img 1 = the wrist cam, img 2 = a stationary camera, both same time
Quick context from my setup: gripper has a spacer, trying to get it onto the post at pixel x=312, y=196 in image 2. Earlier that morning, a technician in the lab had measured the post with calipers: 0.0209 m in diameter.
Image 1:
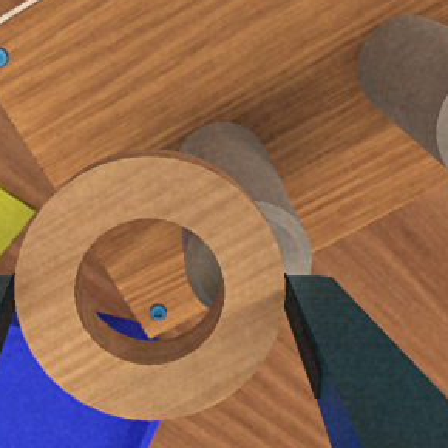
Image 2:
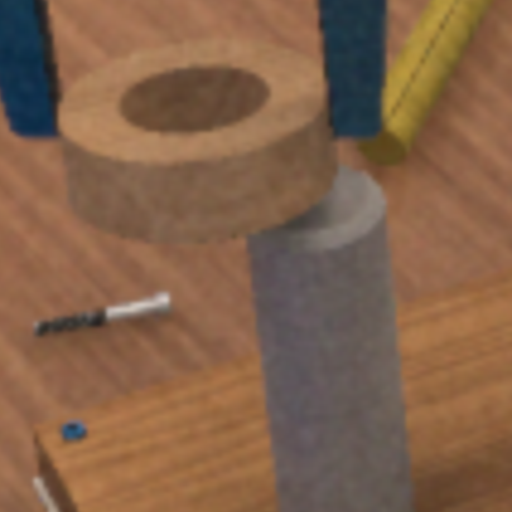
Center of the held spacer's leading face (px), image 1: (151, 274)
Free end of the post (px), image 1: (249, 266)
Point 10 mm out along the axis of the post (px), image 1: (255, 288)
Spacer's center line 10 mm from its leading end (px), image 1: (149, 288)
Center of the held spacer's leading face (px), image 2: (203, 179)
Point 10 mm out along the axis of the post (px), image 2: (306, 139)
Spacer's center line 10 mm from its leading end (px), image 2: (196, 117)
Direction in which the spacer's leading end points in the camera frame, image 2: [0.09, 0.92, 0.39]
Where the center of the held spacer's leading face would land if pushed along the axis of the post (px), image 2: (205, 196)
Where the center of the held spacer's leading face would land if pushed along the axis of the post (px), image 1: (151, 267)

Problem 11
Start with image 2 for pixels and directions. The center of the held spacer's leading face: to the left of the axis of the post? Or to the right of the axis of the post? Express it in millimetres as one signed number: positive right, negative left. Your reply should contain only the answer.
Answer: -15.6

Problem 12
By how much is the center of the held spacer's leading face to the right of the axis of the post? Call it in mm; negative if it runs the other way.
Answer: -15.6

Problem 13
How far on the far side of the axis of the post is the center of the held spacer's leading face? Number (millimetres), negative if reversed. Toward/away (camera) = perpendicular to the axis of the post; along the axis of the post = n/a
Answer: +3.2

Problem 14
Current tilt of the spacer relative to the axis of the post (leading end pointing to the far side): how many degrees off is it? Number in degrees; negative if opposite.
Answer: -9

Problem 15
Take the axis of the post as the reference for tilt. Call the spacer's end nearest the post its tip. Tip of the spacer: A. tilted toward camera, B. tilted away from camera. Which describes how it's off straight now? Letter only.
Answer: A
